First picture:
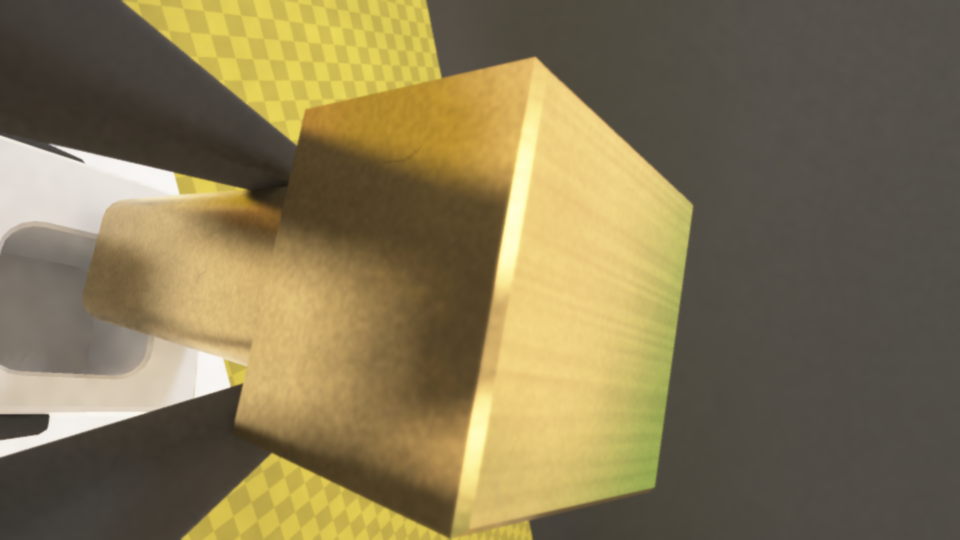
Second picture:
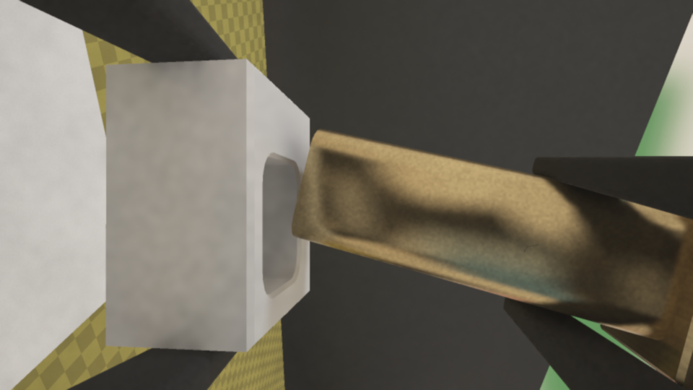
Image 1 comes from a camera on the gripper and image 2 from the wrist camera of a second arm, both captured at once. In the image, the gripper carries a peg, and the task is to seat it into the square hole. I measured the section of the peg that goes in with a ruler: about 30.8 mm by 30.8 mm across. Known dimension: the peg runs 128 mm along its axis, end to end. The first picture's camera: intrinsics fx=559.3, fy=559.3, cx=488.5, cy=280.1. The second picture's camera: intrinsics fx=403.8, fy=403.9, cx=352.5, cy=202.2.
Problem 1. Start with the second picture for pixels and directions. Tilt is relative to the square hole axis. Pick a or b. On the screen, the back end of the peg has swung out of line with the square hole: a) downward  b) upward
a

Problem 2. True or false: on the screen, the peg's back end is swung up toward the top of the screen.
False

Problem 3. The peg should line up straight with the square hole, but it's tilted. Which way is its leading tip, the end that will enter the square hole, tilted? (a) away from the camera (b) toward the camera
a

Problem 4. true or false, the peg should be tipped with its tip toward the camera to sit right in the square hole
true

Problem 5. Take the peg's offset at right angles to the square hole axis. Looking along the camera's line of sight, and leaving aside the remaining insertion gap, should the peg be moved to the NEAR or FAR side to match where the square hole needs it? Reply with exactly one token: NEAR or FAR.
NEAR

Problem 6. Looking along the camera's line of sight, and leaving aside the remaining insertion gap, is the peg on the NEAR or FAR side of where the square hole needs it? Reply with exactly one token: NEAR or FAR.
FAR

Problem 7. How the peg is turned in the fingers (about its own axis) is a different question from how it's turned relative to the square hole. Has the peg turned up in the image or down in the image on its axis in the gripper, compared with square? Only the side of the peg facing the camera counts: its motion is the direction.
Up
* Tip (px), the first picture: (161, 268)
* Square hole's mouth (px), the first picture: (82, 303)
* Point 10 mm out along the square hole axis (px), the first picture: (104, 297)
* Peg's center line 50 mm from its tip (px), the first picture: (261, 280)
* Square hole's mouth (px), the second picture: (284, 223)
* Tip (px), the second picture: (319, 185)
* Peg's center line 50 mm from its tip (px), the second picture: (490, 228)
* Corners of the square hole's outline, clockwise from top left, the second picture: (263, 152), (300, 166), (300, 275), (263, 301)
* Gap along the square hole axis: 0.67 cm
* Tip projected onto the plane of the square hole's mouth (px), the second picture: (297, 185)
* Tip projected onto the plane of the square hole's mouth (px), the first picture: (146, 272)
